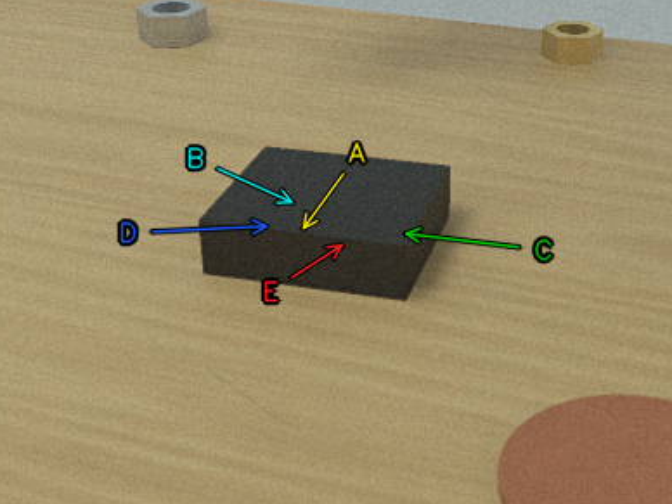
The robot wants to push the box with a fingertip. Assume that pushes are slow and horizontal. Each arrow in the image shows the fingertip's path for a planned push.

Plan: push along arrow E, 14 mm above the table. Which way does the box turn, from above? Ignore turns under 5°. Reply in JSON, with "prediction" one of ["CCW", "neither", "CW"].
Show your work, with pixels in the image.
The push goes from [291, 277] to [341, 245].
In the image, it goes mostly right.
The center of mass is at [330, 218].
The push's line passes below the center of mass.
Pushing right, below the center of mass, turns it counterclockwise.
Answer: {"prediction": "CCW"}
